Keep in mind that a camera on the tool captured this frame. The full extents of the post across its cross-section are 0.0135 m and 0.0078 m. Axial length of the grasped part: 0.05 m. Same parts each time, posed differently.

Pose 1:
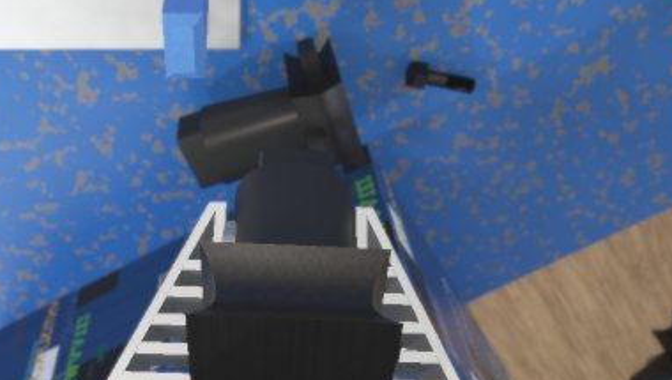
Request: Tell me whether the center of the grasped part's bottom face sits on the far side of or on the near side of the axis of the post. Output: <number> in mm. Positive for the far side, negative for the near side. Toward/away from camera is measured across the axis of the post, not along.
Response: 24.6

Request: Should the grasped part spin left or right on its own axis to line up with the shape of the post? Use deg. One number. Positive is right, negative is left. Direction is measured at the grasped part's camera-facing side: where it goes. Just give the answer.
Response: 0

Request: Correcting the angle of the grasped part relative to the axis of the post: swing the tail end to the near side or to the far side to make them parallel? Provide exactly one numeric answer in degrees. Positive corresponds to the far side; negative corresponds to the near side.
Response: 3

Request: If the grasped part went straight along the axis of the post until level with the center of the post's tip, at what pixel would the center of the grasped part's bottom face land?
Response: (289, 153)

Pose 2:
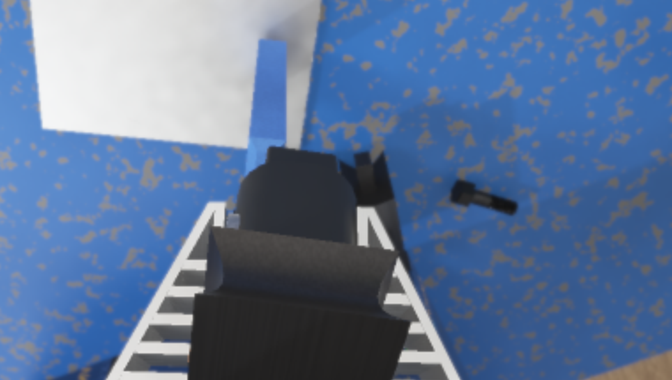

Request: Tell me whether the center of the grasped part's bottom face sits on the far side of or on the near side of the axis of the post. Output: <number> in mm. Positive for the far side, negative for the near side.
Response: 0.6

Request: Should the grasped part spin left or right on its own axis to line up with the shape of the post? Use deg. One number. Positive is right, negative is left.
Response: -1

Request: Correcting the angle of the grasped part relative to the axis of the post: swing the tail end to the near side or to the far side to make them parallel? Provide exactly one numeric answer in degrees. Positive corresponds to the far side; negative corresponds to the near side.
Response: 0

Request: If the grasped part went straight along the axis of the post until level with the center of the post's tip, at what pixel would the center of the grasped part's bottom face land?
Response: (295, 174)
